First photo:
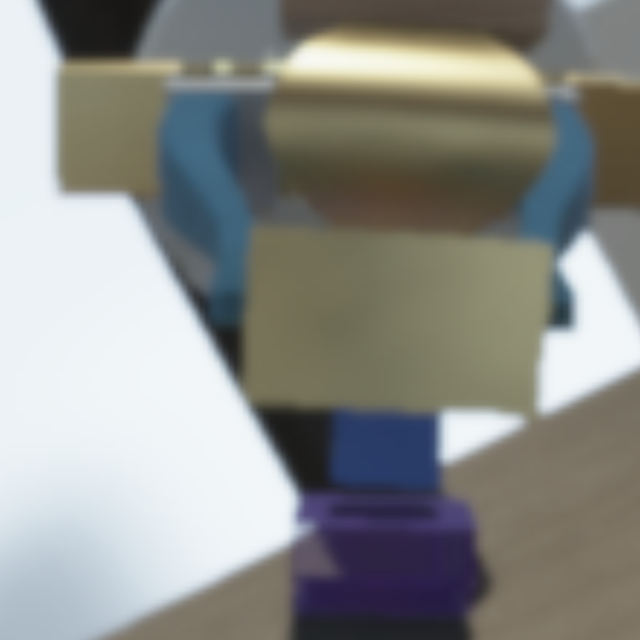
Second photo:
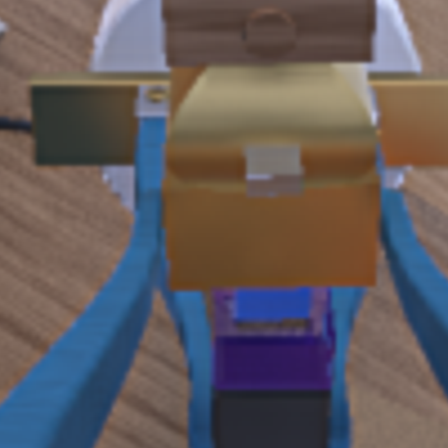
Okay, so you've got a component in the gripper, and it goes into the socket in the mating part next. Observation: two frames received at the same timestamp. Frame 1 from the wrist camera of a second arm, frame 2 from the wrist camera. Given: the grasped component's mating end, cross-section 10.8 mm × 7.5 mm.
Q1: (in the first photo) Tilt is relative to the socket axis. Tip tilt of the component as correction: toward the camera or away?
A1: As correction, the tip should be tilted 3° away from the camera.

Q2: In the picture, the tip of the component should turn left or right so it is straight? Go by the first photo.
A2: right
